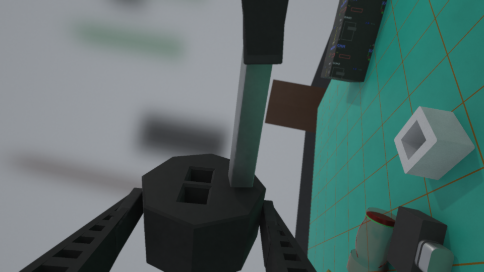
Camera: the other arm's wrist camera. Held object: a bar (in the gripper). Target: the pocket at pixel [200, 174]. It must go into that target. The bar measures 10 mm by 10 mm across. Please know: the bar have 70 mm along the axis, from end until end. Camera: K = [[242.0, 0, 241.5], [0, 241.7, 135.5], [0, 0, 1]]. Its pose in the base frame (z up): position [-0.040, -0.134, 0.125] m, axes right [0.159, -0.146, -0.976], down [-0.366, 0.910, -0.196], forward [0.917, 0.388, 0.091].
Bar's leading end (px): (240, 180)
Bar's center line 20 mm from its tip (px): (245, 140)
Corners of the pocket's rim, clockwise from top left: (191, 167), (213, 169), (210, 181), (186, 179)
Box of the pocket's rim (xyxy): [186, 167, 213, 181]
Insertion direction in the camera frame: [-0.12, 0.91, 0.39]
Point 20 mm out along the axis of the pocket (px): (203, 136)
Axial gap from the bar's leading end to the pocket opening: 3.0 mm
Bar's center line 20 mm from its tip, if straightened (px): (245, 140)
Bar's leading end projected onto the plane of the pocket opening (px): (239, 186)

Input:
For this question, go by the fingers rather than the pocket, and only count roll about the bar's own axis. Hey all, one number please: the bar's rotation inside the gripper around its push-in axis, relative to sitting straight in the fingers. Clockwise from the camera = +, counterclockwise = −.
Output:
-9°

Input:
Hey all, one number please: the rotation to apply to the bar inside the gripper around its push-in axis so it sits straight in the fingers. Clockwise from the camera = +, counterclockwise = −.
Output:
9°

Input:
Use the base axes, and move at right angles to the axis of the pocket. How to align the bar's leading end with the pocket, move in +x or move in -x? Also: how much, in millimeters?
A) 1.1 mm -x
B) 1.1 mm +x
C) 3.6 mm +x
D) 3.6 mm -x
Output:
C

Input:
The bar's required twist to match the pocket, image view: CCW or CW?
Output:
CW

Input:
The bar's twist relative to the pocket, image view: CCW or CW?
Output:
CCW

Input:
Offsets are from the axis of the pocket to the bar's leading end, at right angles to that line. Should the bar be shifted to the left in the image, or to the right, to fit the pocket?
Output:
It should be shifted to the left.

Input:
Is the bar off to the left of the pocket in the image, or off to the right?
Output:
It's off to the right.

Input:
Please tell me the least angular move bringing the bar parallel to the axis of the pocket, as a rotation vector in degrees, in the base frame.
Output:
[0, 0, 0]

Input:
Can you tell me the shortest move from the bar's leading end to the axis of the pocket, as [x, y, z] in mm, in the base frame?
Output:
[3.6, 0.5, 19.6]

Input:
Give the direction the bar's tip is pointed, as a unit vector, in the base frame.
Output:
[0.00, 1.00, -0.03]

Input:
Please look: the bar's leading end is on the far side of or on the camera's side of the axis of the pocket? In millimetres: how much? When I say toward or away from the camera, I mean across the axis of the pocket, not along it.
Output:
7.2 mm to the camera's side

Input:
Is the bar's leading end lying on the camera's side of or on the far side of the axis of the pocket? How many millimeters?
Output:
7.2 mm to the camera's side
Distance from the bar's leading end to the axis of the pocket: 19.9 mm
